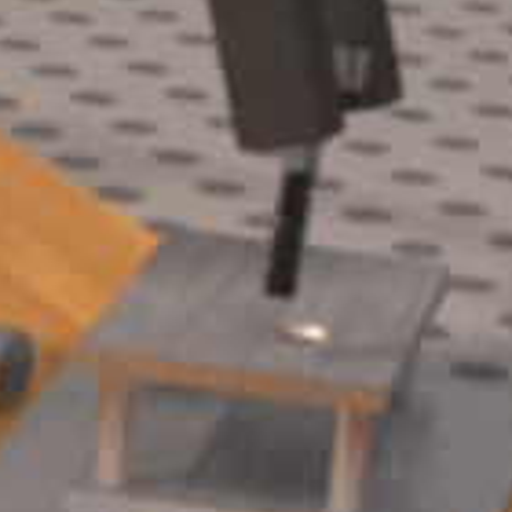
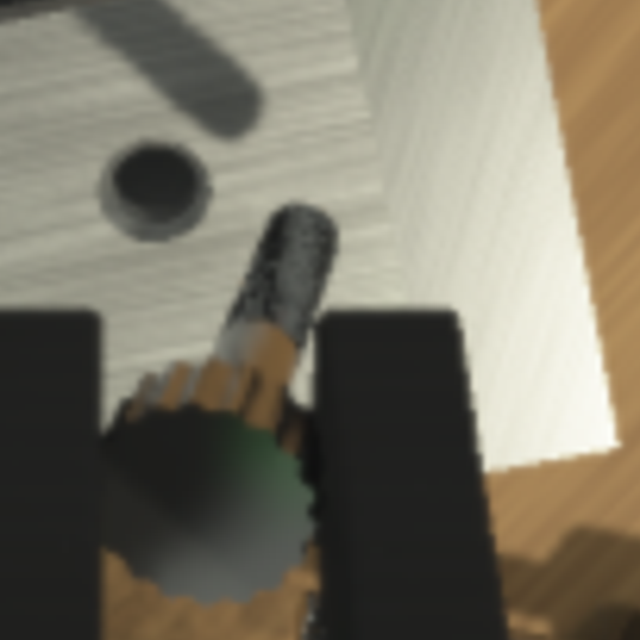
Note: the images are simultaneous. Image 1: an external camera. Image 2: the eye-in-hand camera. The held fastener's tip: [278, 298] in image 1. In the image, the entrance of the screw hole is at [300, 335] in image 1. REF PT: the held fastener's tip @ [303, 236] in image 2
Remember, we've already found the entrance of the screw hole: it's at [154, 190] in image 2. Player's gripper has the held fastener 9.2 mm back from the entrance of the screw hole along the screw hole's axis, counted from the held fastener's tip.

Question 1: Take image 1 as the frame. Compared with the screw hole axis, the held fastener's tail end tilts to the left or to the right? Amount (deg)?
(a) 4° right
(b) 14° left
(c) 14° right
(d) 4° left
a

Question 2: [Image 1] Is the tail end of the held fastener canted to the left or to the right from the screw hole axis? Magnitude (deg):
4° right

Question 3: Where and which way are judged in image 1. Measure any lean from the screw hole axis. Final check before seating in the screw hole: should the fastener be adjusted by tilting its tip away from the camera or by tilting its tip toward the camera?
It should be adjusted by tilting its tip 12° away from the camera.

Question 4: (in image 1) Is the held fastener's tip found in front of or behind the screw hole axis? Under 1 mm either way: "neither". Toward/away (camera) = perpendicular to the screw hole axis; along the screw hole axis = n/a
In front

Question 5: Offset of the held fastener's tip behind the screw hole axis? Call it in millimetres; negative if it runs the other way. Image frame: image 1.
-10.6
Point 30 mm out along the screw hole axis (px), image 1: [317, 149]
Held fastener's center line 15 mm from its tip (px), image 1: [294, 200]
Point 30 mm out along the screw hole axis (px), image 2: [156, 371]
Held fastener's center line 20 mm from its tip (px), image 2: [255, 359]
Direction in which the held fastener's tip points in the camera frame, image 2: [0.23, -0.30, 0.93]
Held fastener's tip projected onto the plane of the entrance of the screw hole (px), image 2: [296, 186]
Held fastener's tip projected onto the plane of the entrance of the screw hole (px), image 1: [273, 355]
